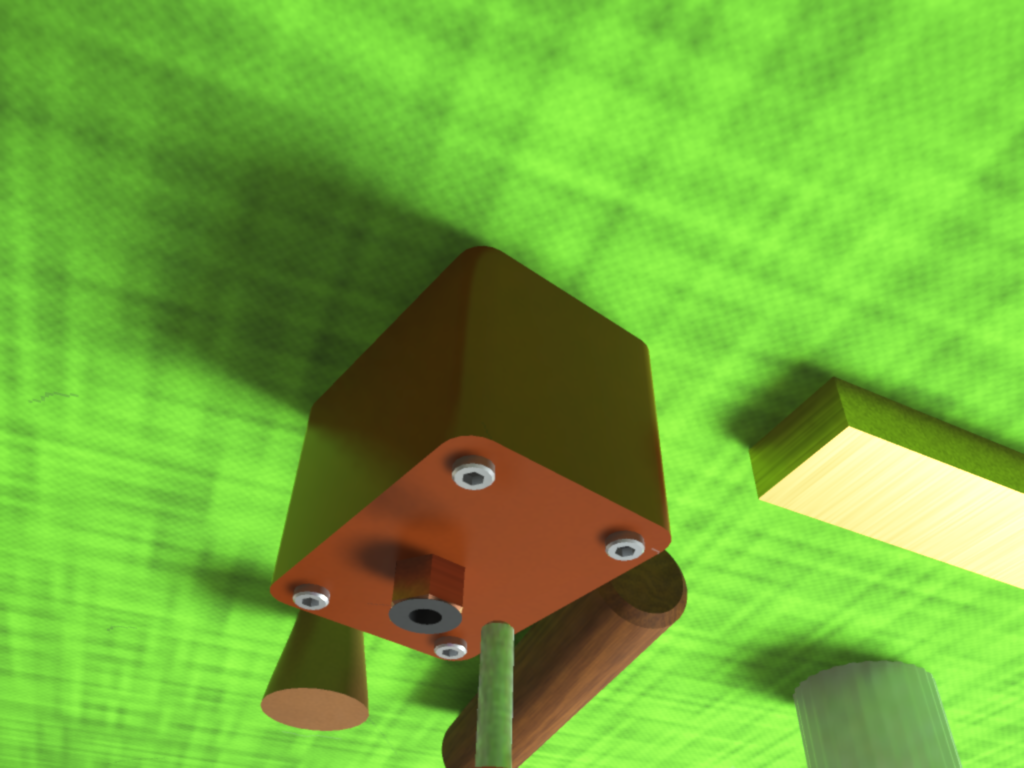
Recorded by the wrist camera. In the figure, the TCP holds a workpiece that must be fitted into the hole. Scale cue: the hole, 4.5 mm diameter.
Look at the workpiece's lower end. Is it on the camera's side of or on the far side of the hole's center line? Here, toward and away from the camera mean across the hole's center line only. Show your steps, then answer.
Tip at (497, 625), hole at (425, 616)
Gap along the axis ≈ 4.8 mm
Pushed straight in, it lands at (498, 590)
Its miss has a component of 29.9 px towards the camera
Scale that way ≈ 3.76 px/mm
Offset = 29.9 / 3.76 = 8.0 mm
Answer: camera's side
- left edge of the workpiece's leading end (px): (486, 624)
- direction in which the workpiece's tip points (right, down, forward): [0.02, -0.77, 0.64]
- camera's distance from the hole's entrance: 12.1 cm
